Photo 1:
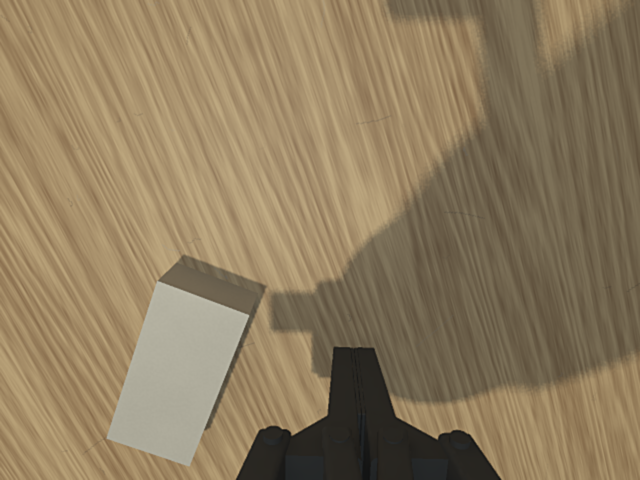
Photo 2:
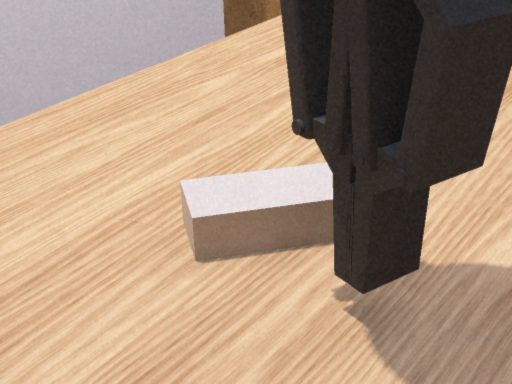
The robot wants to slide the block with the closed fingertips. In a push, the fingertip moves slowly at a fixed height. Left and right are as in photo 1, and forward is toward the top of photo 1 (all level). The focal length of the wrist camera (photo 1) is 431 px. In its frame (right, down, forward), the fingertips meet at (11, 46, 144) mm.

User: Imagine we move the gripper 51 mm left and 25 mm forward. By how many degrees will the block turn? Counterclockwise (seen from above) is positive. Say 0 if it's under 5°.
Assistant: 36

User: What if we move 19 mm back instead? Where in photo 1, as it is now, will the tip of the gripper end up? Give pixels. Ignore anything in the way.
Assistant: (352, 426)

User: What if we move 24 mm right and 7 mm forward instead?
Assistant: (426, 359)
